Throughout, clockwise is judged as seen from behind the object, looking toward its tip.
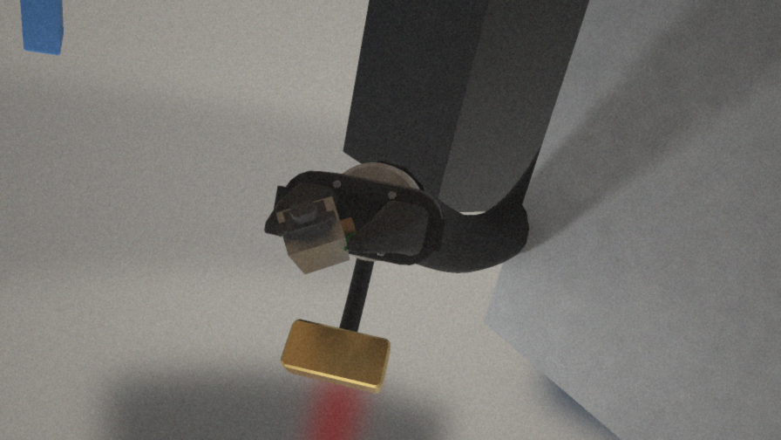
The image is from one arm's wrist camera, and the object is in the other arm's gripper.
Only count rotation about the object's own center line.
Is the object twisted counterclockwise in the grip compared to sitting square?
No
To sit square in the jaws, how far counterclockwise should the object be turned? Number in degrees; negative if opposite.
31
